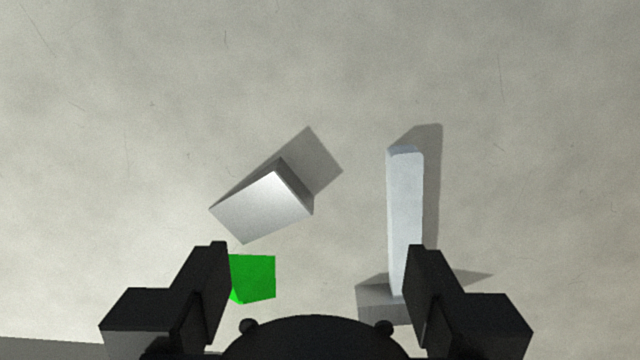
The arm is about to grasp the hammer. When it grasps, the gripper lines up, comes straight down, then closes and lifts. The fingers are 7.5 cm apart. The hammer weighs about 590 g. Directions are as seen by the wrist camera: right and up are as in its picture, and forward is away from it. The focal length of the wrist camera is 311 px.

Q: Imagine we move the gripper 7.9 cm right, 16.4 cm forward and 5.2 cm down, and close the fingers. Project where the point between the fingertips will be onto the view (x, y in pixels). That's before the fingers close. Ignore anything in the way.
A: (401, 273)

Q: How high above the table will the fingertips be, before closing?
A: 1.2 cm

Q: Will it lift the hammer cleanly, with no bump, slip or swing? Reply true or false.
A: true
